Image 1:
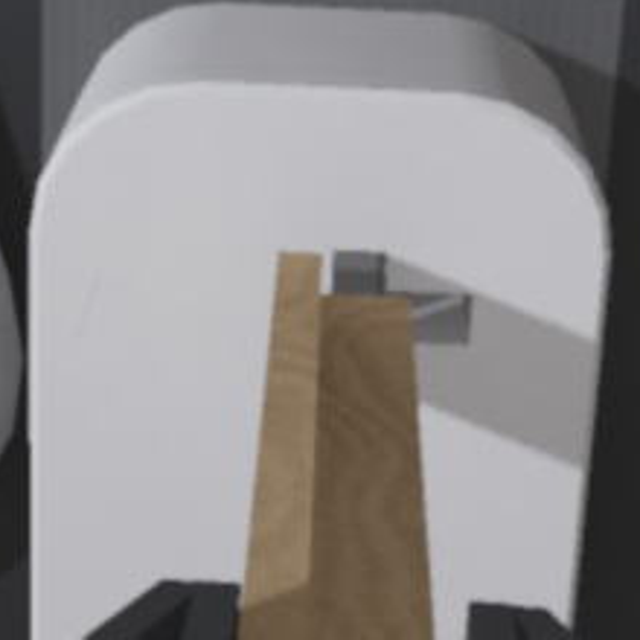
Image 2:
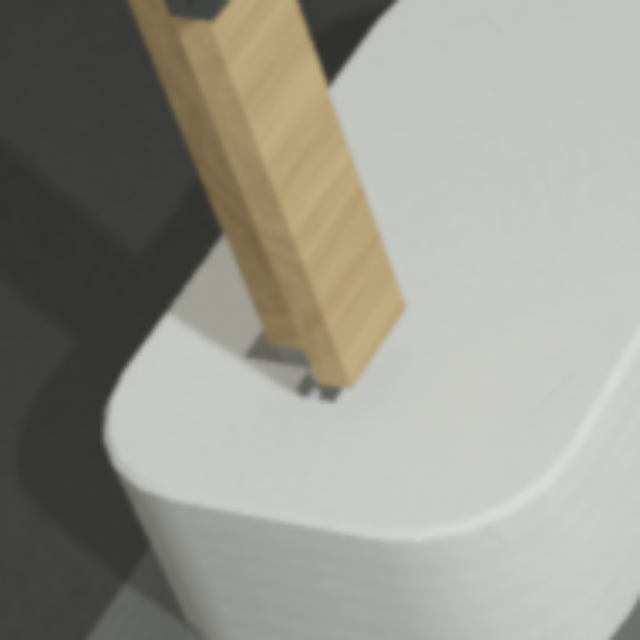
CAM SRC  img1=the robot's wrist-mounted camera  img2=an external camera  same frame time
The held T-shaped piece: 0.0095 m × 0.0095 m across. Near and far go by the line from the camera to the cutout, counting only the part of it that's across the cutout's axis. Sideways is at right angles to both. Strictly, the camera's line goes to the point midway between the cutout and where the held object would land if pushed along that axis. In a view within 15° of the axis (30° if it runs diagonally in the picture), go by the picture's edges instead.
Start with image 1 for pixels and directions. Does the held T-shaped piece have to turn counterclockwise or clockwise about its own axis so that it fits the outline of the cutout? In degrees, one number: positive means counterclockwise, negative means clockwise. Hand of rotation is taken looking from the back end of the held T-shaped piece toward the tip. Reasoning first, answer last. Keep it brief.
Across its tip, its midline runs from [284, 307] to [399, 313]
Matched to the cutout, that would run from [284, 308] to [399, 313]
So it's rolled about 1° clockwise
Final answer: 1
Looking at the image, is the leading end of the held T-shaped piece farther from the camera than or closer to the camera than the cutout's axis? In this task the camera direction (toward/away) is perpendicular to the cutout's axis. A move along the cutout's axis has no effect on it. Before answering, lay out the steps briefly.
Image 1: tip at [342, 310], cutout at [400, 317]
Image 2: tip at [331, 344], cutout at [309, 349]
Let g be the gap along the axis, d the offset away from image 1's camera, and s the offset to the right in image 1
s ≈ -4.2 mm
In image 1 it looks -0.7 mm out along the axis: 0.48 g + 0.88 d + 0.03 s = -0.7
In image 2 it looks -0.3 mm out along the axis: 0.77 g + 0.5 d + 0.4 s = -0.3
Solving: g = 3.4 mm, d = -2.5 mm
Final answer: Closer
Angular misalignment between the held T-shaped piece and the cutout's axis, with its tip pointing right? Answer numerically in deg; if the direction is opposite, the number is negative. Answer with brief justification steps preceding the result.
Tip at [342, 310]
30 mm back along its center line: [337, 591]
If it were straight, that would be at [337, 591]
The difference has a component of 0.0 px left
At about 19.09 px/mm, that's 0.0 / 19.09 = 0.0 mm
Its back end leans asin(0.0 / 30) = 0° that way
Final answer: 0
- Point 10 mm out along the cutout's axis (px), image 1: [404, 390]
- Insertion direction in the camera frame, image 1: [-0.02, -0.26, 0.97]
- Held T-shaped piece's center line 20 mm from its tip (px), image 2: [257, 154]
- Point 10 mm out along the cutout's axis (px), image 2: [273, 258]
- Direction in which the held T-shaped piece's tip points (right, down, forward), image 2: [0.16, 0.68, 0.71]
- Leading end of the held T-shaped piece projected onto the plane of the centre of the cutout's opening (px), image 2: [342, 375]
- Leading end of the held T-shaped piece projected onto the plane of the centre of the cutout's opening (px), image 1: [342, 288]
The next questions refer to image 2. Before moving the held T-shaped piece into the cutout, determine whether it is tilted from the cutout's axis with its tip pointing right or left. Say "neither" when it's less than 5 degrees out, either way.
neither
